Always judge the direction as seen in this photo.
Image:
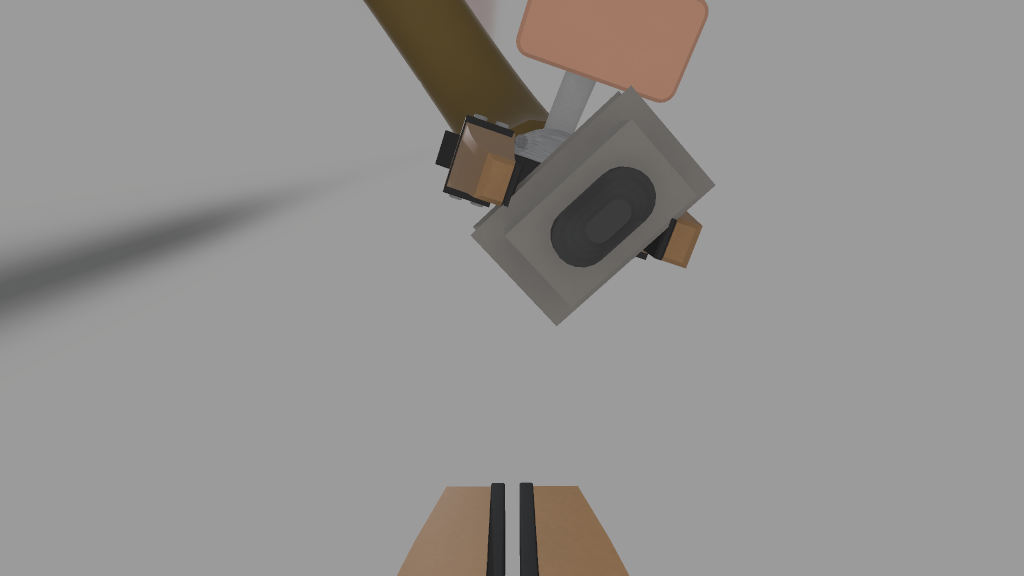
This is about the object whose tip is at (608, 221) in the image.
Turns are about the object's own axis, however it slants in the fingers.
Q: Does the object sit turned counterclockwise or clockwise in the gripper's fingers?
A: clockwise
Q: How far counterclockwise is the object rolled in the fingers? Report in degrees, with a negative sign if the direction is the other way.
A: -28.6
